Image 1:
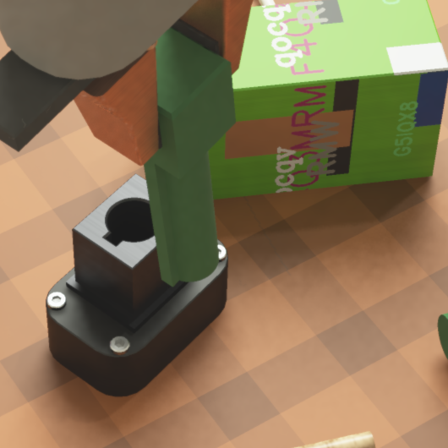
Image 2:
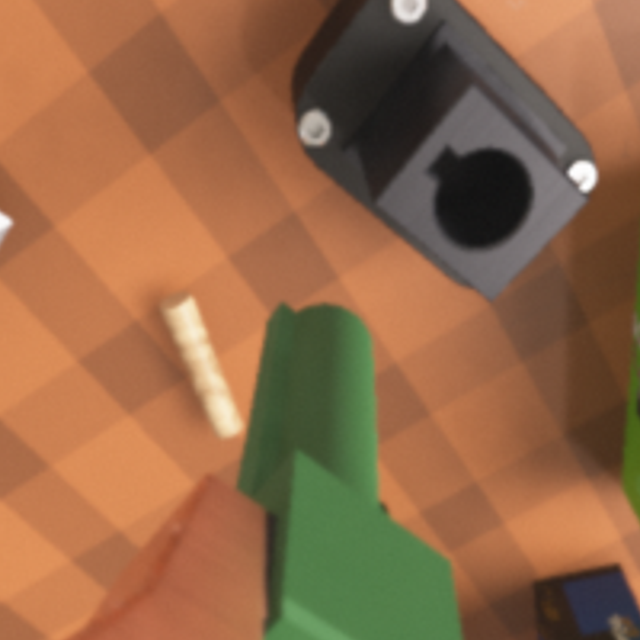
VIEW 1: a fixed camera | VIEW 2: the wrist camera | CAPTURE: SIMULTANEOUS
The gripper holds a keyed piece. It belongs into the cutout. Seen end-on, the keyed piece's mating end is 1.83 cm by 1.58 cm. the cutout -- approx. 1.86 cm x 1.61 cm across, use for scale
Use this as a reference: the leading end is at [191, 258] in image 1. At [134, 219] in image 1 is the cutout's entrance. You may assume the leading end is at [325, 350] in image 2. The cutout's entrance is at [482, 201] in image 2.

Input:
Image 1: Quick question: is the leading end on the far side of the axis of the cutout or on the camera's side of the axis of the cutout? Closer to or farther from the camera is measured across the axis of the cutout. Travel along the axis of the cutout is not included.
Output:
Camera's side
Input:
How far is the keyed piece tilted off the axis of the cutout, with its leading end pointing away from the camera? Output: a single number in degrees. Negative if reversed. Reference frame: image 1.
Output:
6
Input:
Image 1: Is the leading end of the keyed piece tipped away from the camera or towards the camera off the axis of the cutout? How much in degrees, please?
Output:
Away, 6 degrees
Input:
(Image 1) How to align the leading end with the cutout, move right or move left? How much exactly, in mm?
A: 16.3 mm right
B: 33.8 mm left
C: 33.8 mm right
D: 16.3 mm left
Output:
D
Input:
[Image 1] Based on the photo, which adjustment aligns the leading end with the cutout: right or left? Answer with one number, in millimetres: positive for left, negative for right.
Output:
16.3
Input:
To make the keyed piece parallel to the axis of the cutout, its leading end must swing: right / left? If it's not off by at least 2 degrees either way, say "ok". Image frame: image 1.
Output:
Left
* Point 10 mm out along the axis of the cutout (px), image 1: [133, 197]
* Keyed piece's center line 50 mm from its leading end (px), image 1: [177, 152]
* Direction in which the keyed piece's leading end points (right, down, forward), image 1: [0.06, 0.56, 0.82]
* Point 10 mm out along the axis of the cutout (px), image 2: [495, 225]
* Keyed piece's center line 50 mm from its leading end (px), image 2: [315, 521]
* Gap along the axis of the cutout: 17.2 mm
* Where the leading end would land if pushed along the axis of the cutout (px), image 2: [317, 302]
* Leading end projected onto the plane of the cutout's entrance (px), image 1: [190, 295]
